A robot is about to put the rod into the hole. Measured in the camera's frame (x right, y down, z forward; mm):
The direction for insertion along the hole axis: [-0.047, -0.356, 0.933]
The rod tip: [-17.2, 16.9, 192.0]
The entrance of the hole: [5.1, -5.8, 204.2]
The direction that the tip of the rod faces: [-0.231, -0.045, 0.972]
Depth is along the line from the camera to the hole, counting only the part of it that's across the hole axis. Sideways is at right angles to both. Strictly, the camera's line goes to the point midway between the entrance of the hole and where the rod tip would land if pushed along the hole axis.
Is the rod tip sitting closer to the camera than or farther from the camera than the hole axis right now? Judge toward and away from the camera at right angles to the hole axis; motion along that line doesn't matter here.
Farther

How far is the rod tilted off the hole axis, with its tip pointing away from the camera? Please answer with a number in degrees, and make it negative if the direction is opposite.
18

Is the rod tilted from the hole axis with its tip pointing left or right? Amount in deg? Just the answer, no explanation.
11 degrees left

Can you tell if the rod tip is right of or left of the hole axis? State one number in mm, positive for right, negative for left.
-23.8
